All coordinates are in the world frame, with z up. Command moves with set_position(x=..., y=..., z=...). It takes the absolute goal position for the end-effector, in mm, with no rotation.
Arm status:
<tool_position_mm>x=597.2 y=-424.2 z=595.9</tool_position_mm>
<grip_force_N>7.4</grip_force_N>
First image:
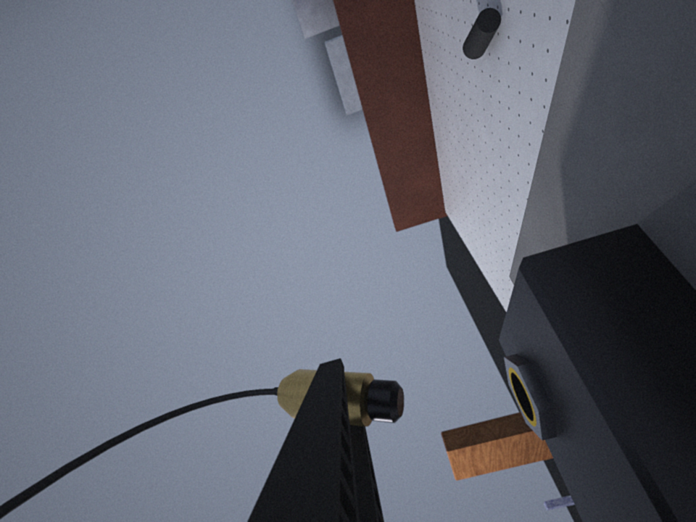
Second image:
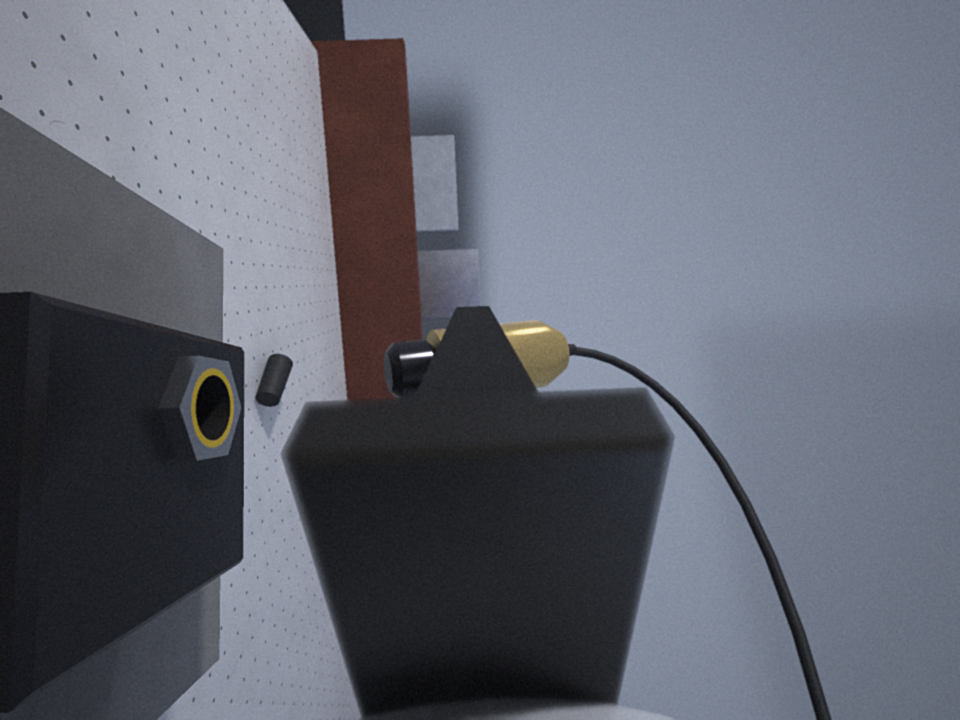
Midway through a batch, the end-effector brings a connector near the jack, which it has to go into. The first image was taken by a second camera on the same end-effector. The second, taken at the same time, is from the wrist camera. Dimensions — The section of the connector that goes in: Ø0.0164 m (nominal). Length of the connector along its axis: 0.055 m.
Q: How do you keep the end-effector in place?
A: set_position(x=597.2, y=-424.2, z=595.9)
